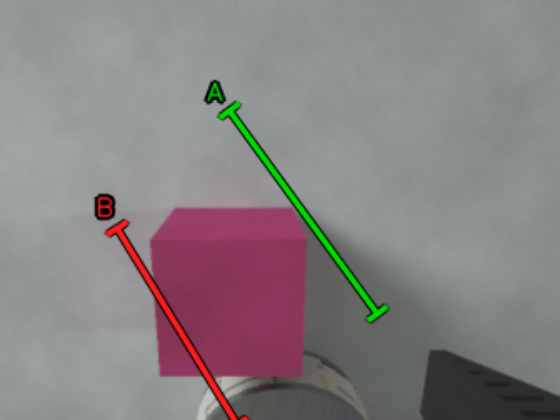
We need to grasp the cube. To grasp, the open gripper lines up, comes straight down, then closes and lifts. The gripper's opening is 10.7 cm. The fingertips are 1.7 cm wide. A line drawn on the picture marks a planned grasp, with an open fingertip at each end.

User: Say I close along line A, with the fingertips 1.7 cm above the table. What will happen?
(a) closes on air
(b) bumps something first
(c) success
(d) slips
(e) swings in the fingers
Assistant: d
